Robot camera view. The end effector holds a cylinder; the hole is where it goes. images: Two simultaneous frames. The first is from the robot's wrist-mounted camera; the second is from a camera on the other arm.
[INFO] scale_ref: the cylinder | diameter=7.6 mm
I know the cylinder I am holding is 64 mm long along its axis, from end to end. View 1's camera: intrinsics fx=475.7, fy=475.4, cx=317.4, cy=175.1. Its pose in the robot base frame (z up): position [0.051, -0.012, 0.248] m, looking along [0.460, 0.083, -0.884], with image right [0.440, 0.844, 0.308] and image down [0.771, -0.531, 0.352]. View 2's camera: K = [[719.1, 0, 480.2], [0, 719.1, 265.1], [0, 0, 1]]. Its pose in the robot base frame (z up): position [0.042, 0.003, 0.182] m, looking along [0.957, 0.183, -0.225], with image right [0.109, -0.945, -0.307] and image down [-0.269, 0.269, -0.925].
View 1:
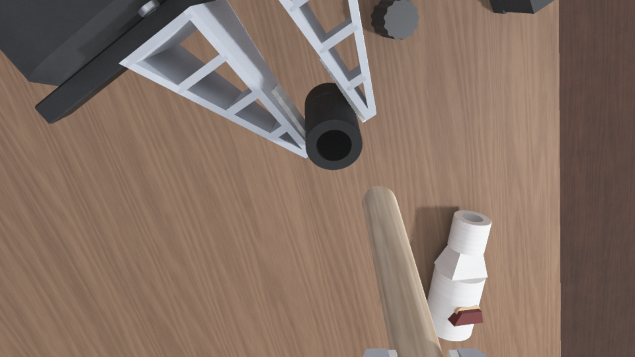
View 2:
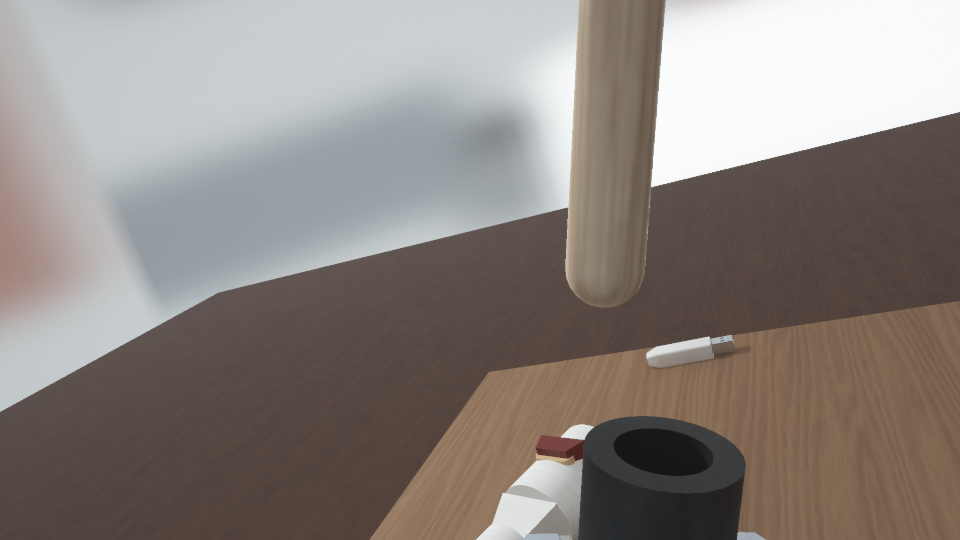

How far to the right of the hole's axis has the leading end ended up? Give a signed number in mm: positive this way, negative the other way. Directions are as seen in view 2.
-6.4
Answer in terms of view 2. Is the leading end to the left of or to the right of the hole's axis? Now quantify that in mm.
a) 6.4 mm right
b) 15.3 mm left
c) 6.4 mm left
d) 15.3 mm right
c
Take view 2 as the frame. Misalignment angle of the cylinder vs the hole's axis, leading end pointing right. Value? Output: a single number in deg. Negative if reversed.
0
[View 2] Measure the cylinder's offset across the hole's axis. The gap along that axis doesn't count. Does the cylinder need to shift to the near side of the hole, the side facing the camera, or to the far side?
near
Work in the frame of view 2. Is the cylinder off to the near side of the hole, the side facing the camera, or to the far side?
far
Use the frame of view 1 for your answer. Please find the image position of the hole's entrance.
[334, 145]
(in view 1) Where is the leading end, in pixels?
[376, 193]
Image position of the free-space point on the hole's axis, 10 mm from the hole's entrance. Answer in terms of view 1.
[336, 167]
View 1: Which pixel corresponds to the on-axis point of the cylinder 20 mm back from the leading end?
[391, 252]
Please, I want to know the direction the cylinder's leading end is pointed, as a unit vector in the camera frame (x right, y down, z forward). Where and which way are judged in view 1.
[-0.03, -0.53, 0.85]
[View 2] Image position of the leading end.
[602, 305]
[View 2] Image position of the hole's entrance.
[662, 450]
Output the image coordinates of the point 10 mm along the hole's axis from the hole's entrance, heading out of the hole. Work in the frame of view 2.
[672, 340]
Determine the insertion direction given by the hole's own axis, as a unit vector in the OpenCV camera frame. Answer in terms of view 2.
[-0.02, 0.97, 0.24]
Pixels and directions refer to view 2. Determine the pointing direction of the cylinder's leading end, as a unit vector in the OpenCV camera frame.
[-0.02, 0.97, 0.24]
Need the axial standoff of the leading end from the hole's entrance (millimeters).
9.6
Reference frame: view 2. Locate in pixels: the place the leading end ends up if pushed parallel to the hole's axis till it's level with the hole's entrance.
[596, 396]
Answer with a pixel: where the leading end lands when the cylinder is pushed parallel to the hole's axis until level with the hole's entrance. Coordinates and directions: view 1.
[371, 171]
